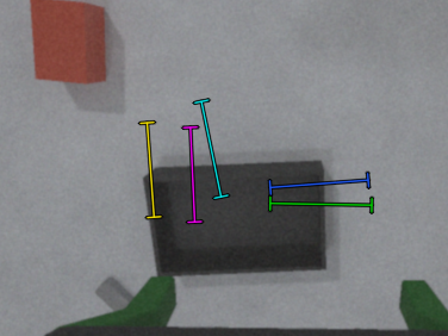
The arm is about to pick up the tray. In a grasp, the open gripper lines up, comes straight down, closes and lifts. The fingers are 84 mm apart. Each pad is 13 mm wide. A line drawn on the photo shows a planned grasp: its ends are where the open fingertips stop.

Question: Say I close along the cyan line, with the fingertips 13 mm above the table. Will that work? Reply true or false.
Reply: true
